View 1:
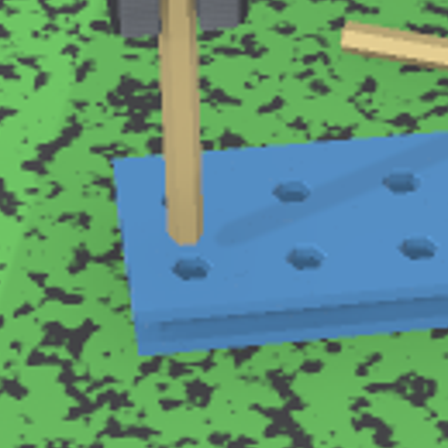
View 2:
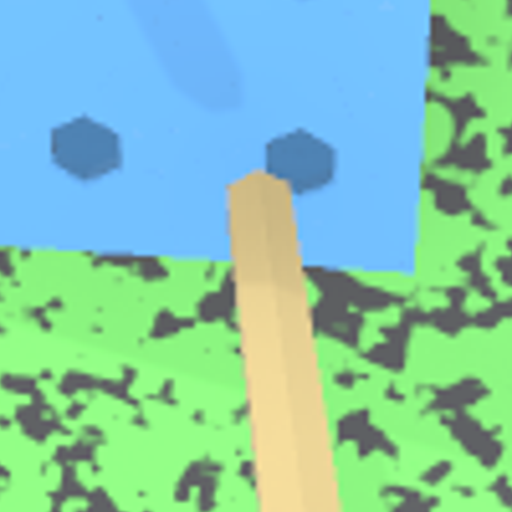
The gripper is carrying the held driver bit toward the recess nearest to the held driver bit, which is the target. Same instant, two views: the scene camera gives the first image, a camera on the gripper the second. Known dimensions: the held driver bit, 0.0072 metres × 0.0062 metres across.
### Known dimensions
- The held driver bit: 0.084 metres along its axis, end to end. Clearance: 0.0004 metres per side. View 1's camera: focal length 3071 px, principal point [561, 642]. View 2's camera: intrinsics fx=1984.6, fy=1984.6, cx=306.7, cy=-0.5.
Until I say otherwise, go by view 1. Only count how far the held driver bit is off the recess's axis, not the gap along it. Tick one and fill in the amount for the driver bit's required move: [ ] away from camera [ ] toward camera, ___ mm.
Toward camera, 3.6 mm
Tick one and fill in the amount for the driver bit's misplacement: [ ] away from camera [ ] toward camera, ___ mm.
Away from camera, 3.6 mm
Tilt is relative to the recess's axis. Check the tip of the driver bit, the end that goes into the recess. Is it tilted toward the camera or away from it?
Away from it
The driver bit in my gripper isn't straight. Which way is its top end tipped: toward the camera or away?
Toward the camera.
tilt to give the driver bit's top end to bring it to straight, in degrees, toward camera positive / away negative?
-10°
